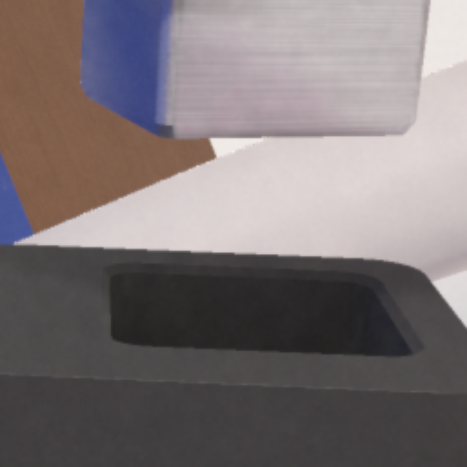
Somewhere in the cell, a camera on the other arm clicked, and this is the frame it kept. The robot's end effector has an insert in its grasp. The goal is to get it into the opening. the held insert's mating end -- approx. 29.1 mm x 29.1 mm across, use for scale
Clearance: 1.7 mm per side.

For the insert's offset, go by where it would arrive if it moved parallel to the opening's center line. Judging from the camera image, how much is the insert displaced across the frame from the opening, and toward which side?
3.1 mm toward the left
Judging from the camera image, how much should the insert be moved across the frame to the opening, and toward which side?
3.1 mm toward the right
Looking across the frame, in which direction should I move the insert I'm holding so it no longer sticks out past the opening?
To the right.
